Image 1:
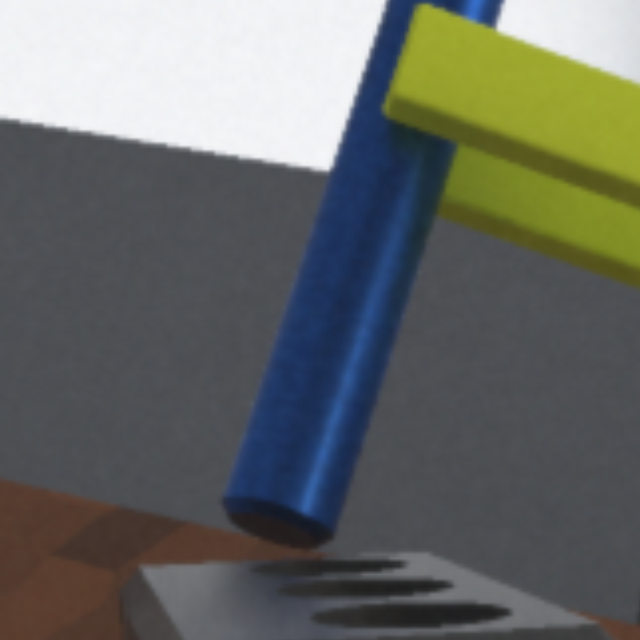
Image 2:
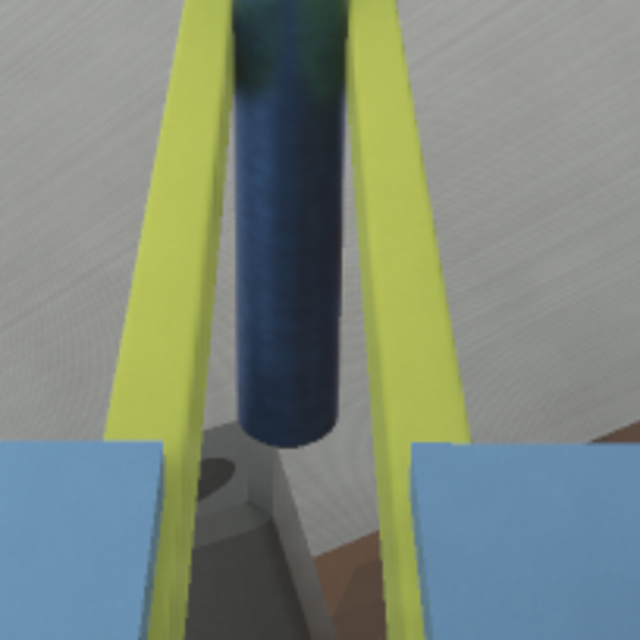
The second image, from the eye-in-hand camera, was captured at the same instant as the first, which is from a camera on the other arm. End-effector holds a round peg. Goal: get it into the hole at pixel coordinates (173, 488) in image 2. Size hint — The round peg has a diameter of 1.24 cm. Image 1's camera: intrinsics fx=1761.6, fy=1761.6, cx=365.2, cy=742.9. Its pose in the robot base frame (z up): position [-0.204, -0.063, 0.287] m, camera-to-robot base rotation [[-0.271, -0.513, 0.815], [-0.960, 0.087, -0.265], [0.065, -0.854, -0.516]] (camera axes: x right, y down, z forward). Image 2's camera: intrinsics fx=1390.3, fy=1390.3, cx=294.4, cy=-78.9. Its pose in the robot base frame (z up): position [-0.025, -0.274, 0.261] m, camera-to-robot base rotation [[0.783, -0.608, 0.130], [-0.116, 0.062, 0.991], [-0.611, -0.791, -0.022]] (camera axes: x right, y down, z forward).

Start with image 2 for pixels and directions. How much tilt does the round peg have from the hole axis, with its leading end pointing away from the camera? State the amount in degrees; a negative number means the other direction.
25
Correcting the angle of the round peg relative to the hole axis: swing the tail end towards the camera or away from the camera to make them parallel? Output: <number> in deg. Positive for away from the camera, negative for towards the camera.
25
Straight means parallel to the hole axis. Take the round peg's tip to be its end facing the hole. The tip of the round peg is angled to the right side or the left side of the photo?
It is angled to the left side.
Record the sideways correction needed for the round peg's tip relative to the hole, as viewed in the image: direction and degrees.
Right, 13°
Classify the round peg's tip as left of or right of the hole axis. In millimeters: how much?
15.2 mm right
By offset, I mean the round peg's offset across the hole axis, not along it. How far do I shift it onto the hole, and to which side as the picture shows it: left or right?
15.2 mm to the left
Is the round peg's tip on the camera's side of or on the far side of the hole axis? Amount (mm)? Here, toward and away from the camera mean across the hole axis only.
1.5 mm to the far side
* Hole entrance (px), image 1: (329, 566)
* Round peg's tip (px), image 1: (273, 531)
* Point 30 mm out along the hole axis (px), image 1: (317, 243)
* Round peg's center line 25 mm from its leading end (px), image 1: (344, 313)
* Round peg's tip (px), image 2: (287, 419)
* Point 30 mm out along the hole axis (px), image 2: (97, 244)
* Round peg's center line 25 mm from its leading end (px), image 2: (288, 242)
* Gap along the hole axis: 2.4 mm
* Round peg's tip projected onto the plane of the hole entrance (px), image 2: (293, 439)
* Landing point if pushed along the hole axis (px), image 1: (274, 554)
